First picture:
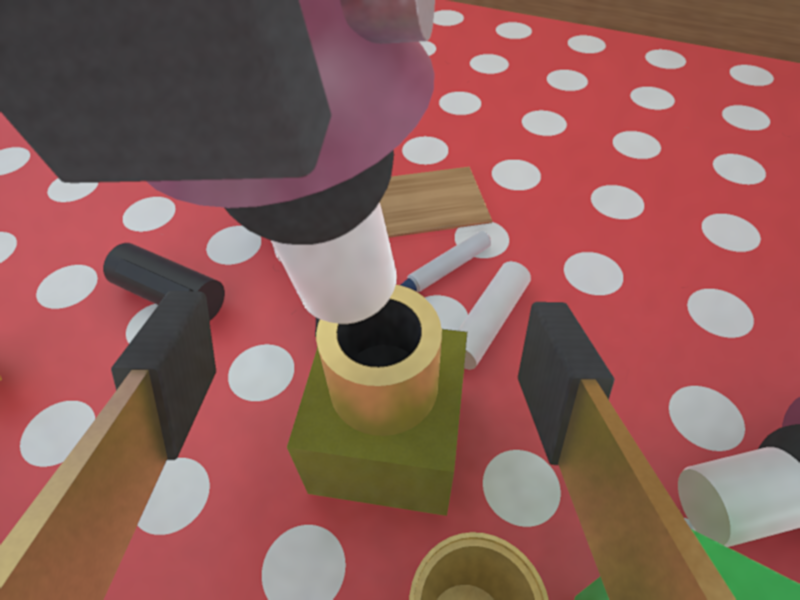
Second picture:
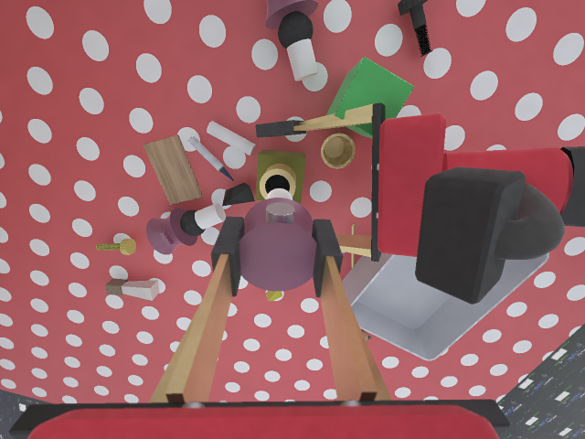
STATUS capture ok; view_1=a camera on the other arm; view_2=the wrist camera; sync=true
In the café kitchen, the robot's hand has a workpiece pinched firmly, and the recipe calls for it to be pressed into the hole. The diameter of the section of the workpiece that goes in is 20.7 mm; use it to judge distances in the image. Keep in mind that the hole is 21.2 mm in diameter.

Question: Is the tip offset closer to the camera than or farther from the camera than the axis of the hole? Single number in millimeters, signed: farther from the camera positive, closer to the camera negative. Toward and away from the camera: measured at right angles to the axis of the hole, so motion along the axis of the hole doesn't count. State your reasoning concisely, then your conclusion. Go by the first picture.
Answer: The first picture: tip at (348, 284), hole at (379, 330)
The second picture: tip at (279, 200), hole at (277, 187)
Let g be the gap along the axis, d the offset away from the first picture's camera, and s the offset to the right in the first picture
s ≈ -5.7 mm
In the first picture it looks 10.4 mm out along the axis: 0.58 g + 0.81 d + 0.03 s = 10.4
In the second picture it looks 5.0 mm across the axis (right is positive): -0.84 d - 0.54 s = 5.0
Solving: g = 21.4 mm, d = -2.3 mm
Answer: -2.3

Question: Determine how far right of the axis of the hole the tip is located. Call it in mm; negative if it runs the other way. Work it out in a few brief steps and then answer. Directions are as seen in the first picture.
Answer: Tip at (348, 284), hole at (379, 330)
Gap along the axis ≈ 21.3 mm
Pushed straight in, it lands at (357, 341)
Its miss has a component of 23.2 px left
Scale that way ≈ 4.09 px/mm
Offset = 23.2 / 4.09 = 5.7 mm
Answer: -5.7

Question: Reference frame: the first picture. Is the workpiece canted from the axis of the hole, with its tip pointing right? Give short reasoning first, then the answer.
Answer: Tip at (348, 284)
20 mm back along its center line: (324, 218)
If it were straight, that would be at (338, 213)
The difference has a component of 14.1 px left
At about 5.52 px/mm, that's 14.1 / 5.52 = 2.6 mm
Its rear end leans asin(2.6 / 20) = 7° that way, so its tip points right
Answer: Yes

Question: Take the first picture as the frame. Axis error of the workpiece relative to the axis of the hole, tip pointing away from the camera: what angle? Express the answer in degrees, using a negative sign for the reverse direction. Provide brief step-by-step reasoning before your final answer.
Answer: If it were straight, the workpiece would be seen about 41° from end-on
It's seen about 39° from end-on
Its rear end leans 41 - 39 = 2° closer to the camera, so its tip points farther from the camera
Answer: 2
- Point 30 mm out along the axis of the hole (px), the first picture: (371, 244)
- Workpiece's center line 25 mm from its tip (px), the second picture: (278, 215)
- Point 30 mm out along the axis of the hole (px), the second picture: (273, 197)
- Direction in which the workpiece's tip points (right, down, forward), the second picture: [-0.03, -0.48, 0.88]
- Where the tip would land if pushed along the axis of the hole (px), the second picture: (281, 192)

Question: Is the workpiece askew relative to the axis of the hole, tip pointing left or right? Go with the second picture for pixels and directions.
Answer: Left

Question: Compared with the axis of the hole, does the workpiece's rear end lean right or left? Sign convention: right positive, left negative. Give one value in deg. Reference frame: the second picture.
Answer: 6
